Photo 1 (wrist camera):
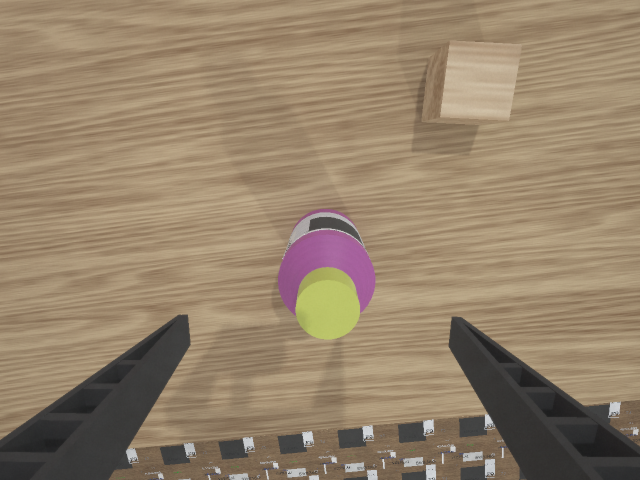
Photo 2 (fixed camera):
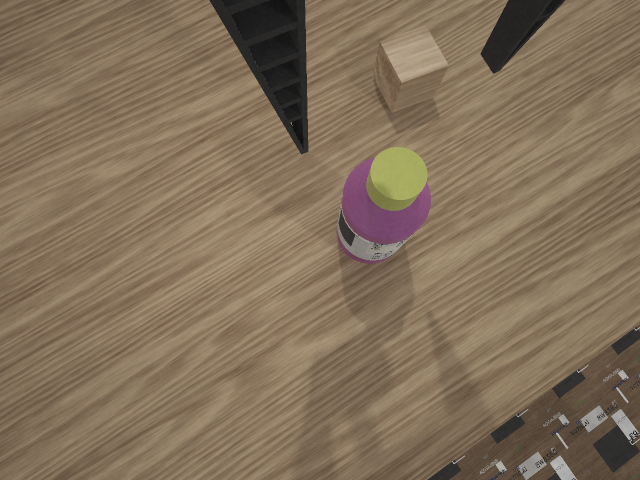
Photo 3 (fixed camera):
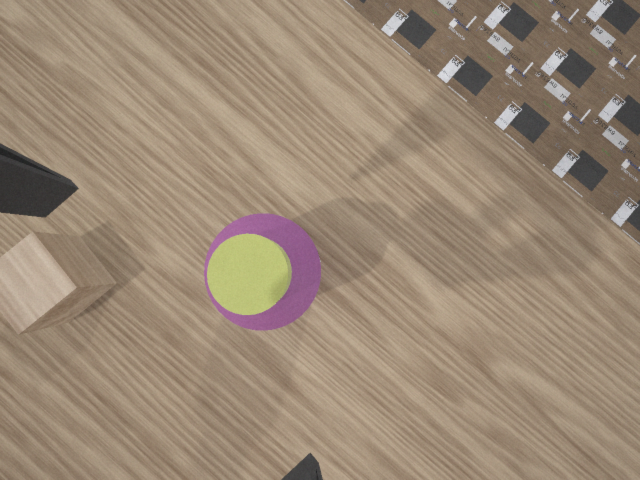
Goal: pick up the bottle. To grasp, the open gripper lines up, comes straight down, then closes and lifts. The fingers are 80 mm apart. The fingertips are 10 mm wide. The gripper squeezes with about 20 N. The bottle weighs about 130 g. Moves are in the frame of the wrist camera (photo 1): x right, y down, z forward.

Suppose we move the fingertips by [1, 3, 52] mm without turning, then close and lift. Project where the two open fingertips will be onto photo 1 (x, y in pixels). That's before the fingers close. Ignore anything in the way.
[233, 308] and [410, 309]

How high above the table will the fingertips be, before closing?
105 mm

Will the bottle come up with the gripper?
Yes
